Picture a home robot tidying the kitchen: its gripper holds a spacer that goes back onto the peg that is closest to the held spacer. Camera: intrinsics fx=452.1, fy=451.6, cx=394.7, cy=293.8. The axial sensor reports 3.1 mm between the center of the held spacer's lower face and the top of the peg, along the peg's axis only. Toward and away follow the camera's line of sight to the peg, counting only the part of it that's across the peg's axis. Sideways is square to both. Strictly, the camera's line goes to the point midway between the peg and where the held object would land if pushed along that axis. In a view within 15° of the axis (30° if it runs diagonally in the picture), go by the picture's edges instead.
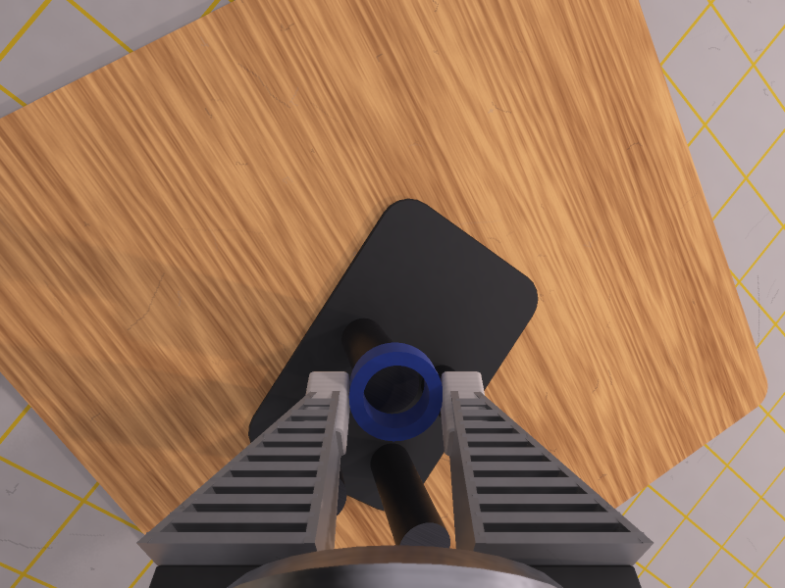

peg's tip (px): (390, 385)
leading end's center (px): (393, 384)
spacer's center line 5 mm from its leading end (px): (395, 391)
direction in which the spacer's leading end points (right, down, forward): [-0.09, -0.17, 0.98]
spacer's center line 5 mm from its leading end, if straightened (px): (397, 391)
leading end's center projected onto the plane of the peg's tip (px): (391, 380)
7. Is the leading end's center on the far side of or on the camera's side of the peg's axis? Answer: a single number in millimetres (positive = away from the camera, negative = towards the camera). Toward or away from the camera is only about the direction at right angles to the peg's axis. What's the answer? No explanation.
-1.1
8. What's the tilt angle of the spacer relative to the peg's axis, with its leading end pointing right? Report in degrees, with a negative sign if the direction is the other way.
7
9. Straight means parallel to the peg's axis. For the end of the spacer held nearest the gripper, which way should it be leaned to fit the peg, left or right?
right
